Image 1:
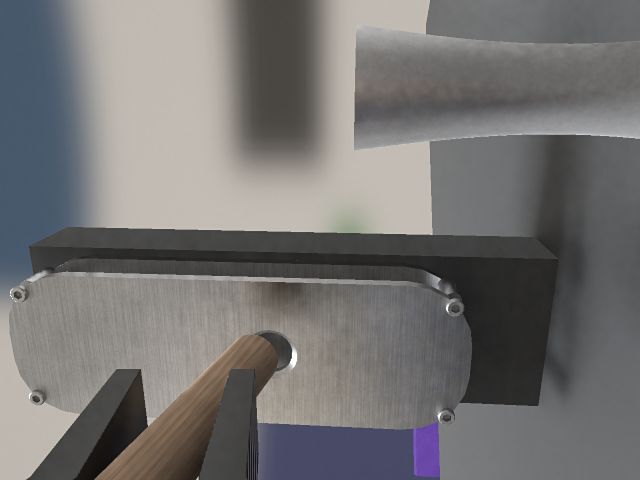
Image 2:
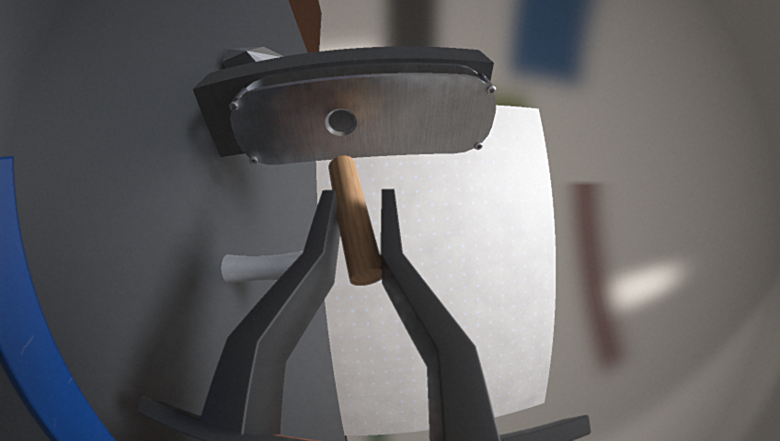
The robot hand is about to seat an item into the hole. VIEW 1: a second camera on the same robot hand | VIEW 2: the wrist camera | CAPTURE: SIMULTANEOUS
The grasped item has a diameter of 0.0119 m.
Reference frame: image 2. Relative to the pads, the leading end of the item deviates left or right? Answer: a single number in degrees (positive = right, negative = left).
-14
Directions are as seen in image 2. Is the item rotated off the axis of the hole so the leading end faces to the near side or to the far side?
Near side
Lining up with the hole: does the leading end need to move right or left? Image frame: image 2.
Left
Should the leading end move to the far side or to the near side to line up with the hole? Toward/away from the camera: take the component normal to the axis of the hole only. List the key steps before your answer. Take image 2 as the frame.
Image 2: leading end at (341, 166), hole at (341, 122)
Image 1: leading end at (253, 358), hole at (270, 354)
Let g be the gap along the axis, d the offset away from image 2's camera, and s the offset to the right in image 2
s ≈ 2.0 mm
In image 2 it looks 18.9 mm out along the axis: 0.51 g + 0.86 d - 0.01 s = 18.9
In image 1 it looks 1.9 mm out along the axis: 0.51 g - 0.85 d + 0.11 s = 1.9
Solving: g = 20.1 mm, d = 10.1 mm
Answer: Near side
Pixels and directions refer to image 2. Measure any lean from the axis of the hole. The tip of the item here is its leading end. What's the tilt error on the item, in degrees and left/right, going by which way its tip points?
11° left
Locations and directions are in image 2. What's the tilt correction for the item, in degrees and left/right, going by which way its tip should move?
11° right
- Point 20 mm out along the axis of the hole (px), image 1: (256, 395)
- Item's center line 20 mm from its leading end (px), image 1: (217, 400)
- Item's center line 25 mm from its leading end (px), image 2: (351, 209)
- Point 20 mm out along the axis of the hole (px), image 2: (338, 147)
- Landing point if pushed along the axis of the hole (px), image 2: (343, 140)
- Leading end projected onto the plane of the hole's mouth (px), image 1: (268, 321)
